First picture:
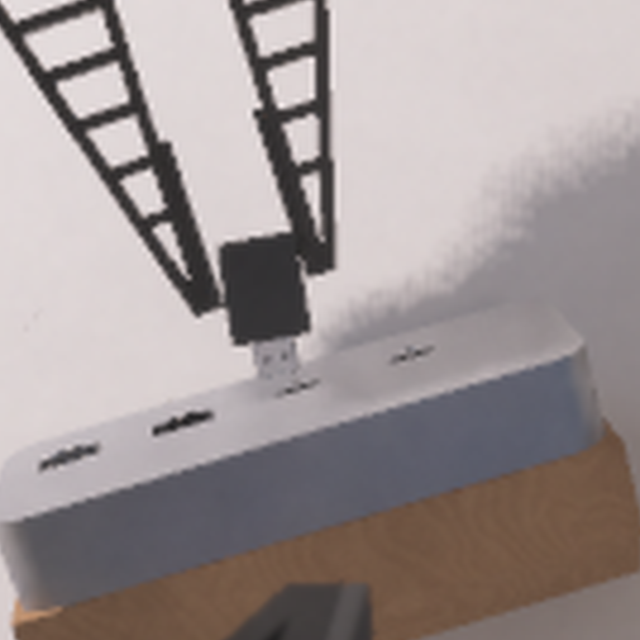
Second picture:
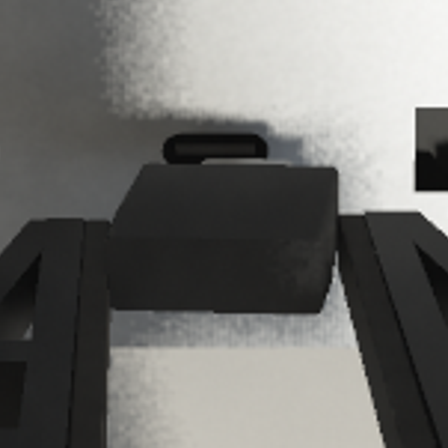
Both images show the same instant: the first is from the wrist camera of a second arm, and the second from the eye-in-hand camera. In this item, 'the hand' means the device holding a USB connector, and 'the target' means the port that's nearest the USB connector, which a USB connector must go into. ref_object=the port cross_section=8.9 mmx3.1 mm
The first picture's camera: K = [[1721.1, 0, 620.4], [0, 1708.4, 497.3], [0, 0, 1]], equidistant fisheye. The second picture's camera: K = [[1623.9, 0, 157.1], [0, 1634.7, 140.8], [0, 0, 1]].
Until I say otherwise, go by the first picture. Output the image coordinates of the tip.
(278, 373)

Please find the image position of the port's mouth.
(297, 388)

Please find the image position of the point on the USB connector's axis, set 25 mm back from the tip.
(255, 244)

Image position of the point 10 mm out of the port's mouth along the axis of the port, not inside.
(283, 339)

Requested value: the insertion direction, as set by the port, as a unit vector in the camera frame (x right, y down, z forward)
[0.21, 0.90, 0.38]

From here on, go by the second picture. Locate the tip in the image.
(247, 173)

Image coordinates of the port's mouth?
(215, 151)

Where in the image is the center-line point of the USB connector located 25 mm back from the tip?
(215, 271)

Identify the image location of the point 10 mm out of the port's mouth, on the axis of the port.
(215, 181)

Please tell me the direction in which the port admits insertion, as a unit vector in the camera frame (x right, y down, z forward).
[0.04, -0.22, 0.97]

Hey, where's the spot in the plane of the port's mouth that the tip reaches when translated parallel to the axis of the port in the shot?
(247, 162)

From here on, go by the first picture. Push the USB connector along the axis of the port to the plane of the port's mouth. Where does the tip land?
(283, 391)

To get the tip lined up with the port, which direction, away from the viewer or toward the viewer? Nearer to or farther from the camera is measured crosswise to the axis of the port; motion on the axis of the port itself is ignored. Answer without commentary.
Toward

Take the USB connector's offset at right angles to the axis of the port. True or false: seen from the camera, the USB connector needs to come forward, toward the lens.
True

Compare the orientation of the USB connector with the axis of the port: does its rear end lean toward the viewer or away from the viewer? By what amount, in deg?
Away, 1°

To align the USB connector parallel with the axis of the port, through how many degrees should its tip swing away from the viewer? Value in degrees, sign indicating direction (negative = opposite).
1
